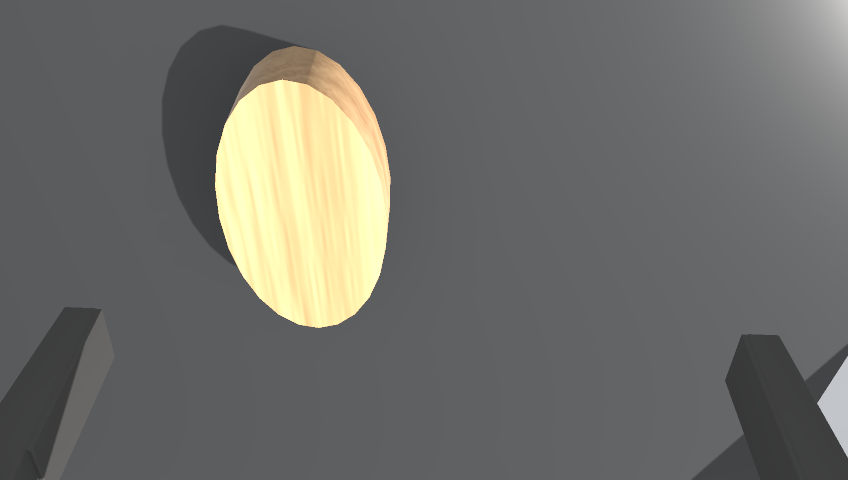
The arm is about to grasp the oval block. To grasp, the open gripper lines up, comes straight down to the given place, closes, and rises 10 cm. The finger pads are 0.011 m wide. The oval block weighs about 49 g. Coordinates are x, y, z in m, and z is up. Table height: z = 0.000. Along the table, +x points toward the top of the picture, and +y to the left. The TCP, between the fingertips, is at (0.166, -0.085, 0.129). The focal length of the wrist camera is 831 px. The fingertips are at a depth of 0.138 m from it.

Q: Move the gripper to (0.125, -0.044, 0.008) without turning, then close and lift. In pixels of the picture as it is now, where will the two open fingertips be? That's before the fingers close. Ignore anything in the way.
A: (136, 156) and (467, 169)

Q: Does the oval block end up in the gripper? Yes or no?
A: Yes

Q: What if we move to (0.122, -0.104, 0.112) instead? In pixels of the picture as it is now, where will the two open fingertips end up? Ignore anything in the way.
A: (267, 427) and (753, 447)

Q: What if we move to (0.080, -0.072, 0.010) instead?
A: (241, 271) and (543, 283)
